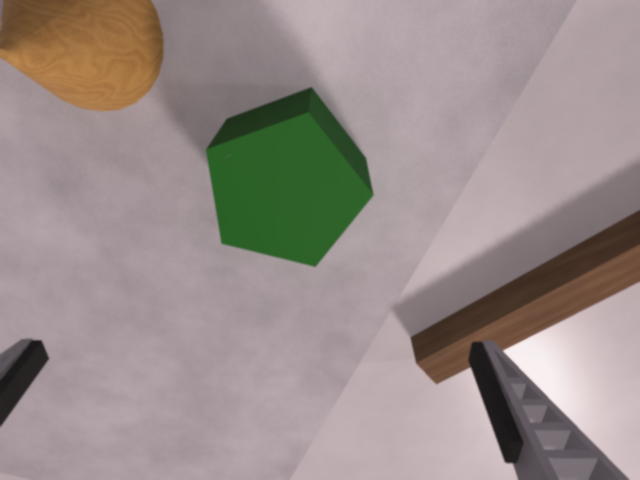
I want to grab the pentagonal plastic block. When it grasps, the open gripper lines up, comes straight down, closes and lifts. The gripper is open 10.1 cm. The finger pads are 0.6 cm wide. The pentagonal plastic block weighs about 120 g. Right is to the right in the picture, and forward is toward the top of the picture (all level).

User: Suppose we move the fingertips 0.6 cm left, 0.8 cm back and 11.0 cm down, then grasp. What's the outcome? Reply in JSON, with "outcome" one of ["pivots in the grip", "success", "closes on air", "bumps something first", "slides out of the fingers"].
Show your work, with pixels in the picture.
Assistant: Open fingertips: [166, 191] and [389, 190]
Their height above the table: 2.6 cm
Way in: clear.
The fingers overlap it by 1.8 cm from their tips.
Width at the pads: 6.1 cm
Once gripped, the pads press on it about 20° from head-on.
Weight: about 120 g
Center of mass: [288, 177], 0.6 cm horizontally from the middle of where it's gripped
The pads can hold that.
Answer: {"outcome": "success"}
